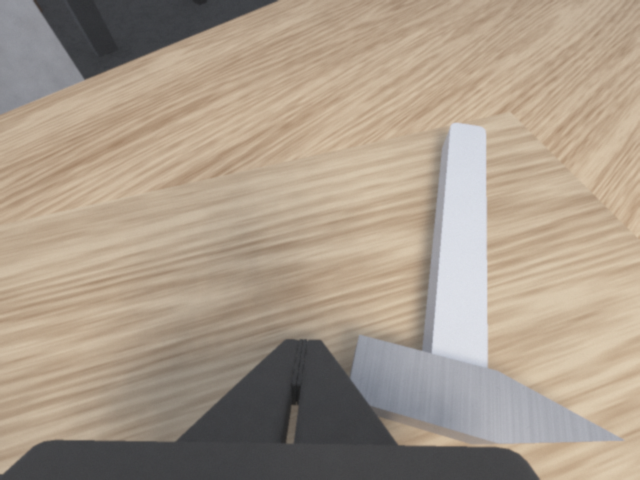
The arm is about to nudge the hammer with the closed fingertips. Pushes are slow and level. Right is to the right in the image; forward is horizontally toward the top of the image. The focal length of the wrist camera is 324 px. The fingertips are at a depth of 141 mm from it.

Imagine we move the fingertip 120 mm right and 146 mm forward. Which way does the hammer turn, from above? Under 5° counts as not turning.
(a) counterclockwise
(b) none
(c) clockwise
c

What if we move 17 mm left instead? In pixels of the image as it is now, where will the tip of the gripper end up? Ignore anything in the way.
(265, 347)

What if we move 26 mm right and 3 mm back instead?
(364, 353)
